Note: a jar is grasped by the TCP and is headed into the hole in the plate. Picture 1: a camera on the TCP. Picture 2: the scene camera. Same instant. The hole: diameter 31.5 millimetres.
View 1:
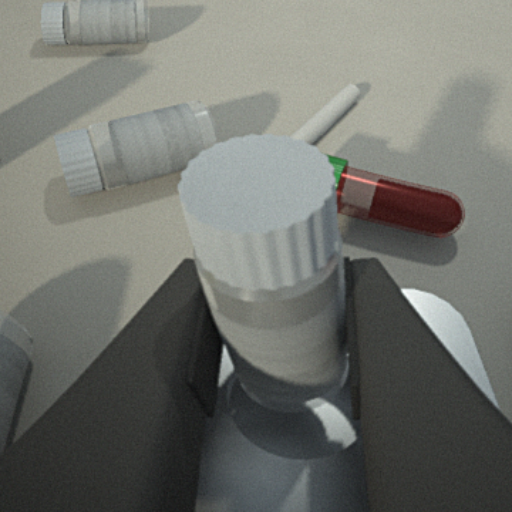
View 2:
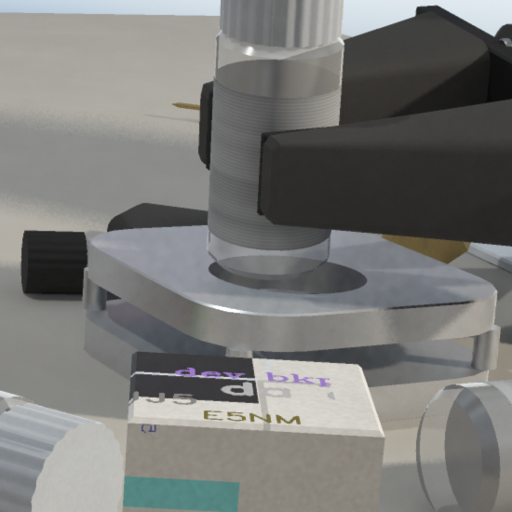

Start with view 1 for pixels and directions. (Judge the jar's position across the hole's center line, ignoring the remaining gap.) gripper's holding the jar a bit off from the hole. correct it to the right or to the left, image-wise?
to the right
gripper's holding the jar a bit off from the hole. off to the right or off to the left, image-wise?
to the left
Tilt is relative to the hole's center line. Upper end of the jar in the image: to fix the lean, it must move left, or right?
right
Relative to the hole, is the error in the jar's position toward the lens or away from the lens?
Away from the lens
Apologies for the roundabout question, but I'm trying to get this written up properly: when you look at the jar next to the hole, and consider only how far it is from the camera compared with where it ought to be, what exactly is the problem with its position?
It's too far from the camera
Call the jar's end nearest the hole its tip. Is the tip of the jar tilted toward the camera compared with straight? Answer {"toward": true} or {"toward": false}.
{"toward": true}
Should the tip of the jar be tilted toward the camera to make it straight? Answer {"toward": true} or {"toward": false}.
{"toward": false}
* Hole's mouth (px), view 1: (300, 396)
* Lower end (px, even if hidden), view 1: (293, 369)
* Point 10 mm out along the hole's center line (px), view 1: (302, 380)
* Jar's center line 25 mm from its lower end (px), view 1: (279, 309)
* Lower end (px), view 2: (267, 260)
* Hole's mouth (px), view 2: (287, 273)
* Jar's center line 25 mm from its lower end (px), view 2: (274, 138)
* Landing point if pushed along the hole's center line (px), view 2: (266, 276)
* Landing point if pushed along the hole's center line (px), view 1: (292, 374)
